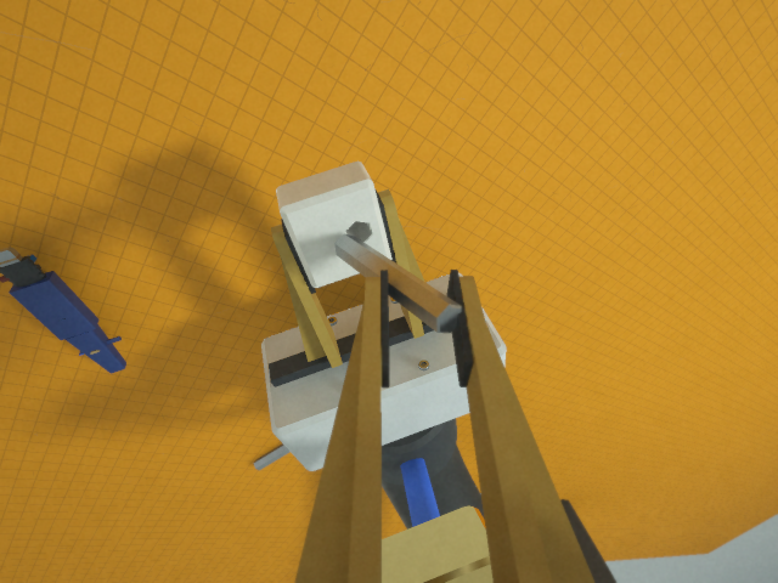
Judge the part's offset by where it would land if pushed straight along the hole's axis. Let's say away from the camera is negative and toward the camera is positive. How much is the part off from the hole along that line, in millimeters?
-1.4 mm
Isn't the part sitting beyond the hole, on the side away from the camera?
Yes
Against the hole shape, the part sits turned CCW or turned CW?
CW
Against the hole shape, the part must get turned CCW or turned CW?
CCW
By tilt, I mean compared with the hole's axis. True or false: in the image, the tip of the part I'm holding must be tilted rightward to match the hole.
True
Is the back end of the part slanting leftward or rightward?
It slants rightward.
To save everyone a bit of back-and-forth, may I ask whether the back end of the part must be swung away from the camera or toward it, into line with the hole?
Away
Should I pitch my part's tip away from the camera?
No.
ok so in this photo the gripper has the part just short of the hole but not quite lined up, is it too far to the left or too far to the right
too far to the left
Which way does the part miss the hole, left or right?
left
